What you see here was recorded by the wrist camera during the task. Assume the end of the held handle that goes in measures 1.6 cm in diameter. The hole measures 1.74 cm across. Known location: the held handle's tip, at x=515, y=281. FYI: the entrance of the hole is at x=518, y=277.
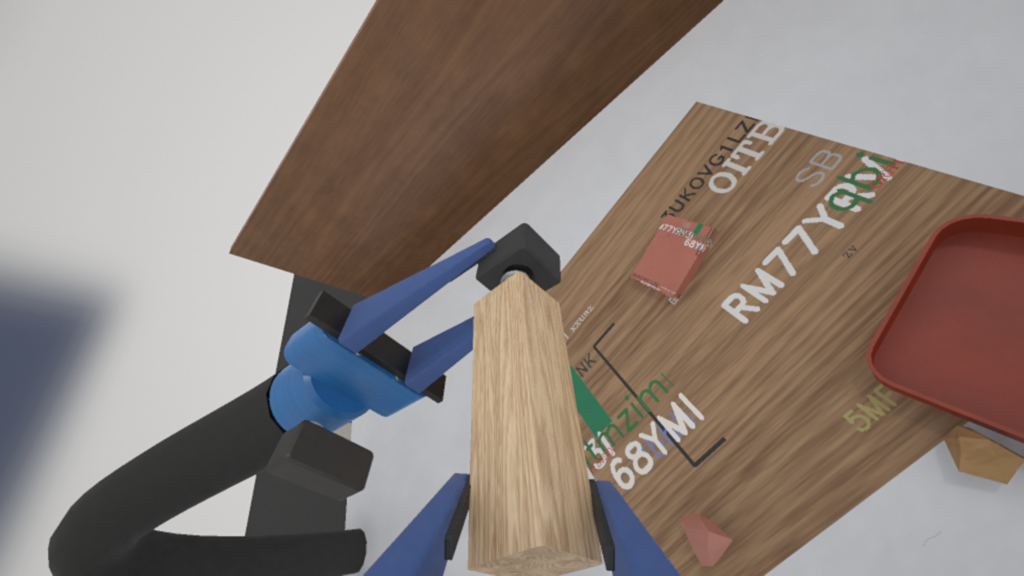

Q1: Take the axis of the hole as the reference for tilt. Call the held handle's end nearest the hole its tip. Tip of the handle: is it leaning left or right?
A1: Left.
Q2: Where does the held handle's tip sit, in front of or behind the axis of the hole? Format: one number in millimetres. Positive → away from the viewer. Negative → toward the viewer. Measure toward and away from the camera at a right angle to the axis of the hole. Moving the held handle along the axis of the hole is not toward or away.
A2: -3.1
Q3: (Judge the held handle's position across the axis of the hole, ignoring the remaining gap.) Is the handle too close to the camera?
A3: Yes.
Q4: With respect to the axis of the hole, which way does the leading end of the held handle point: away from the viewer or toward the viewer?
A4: Away
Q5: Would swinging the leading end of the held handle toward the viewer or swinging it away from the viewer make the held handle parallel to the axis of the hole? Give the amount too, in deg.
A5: Toward, 2°
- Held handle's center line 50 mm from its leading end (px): x=520, y=357
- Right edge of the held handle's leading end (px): x=528, y=281
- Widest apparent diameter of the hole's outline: 32 px
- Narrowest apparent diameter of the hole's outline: 24 px
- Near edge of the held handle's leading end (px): x=516, y=270
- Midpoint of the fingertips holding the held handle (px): x=531, y=484
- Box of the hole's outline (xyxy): [502, 264, 534, 288]
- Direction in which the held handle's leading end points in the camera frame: [-0.04, -0.67, 0.74]
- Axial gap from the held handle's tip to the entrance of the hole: 6.9 mm
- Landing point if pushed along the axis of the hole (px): x=515, y=272
